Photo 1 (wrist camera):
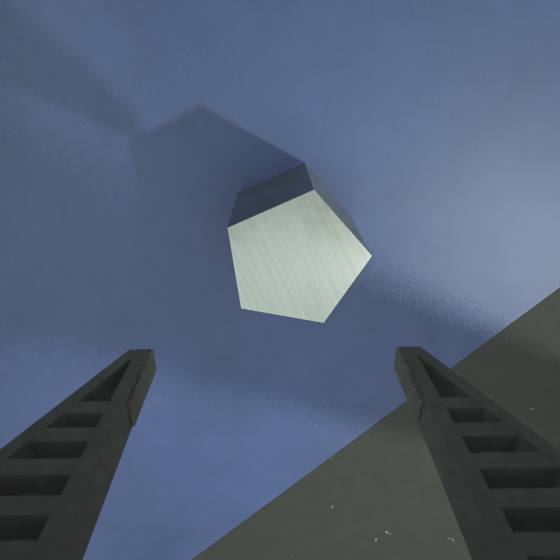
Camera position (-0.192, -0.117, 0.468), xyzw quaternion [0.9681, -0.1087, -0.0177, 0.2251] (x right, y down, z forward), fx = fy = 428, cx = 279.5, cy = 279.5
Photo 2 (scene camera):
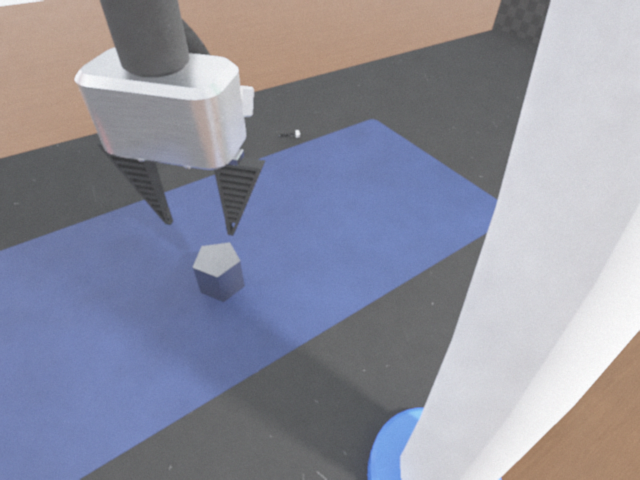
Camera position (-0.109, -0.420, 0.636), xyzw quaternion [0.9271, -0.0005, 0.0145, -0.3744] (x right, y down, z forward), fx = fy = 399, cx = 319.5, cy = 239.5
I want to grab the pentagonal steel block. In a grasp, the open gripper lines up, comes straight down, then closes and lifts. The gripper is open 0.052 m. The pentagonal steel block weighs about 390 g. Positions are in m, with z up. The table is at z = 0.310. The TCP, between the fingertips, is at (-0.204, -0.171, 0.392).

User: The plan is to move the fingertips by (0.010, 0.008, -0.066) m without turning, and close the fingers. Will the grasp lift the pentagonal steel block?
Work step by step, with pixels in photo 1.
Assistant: Open fingertips: (222, 219) and (373, 218)
Their height above the table: 0.016 m
Way in: clear.
The fingers overlap it by 0.023 m from their tips.
Width at the pads: 0.040 m
Once gripped, the pads press on it about 20° from head-on.
Weight: about 390 g
Center of mass: (292, 240), 0.007 m horizontally from the middle of where it's gripped
The pads can hold that.
Answer: Yes.
